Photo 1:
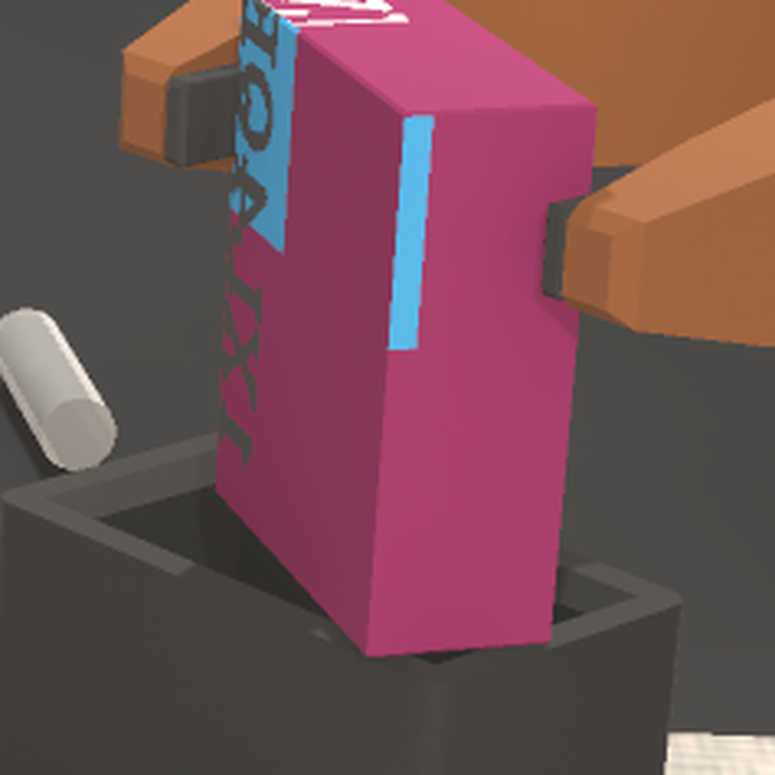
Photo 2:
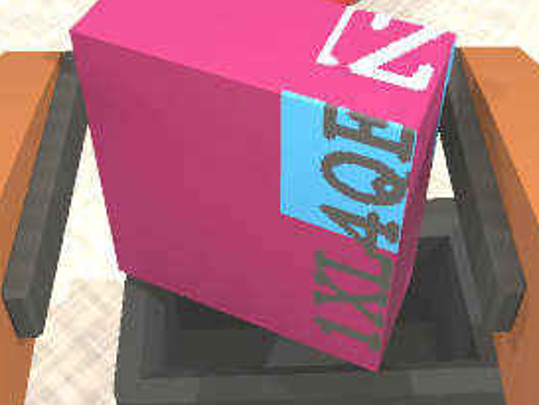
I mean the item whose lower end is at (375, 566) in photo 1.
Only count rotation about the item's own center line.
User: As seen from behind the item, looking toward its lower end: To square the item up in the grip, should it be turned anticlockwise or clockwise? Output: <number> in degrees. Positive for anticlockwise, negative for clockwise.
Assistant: +24.2
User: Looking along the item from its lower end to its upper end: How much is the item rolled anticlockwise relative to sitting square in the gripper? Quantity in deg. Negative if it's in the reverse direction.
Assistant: +24.2
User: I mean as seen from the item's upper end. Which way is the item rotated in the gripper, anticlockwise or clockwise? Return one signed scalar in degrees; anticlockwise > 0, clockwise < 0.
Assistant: -24.2
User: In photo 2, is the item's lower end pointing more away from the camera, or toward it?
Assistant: Away
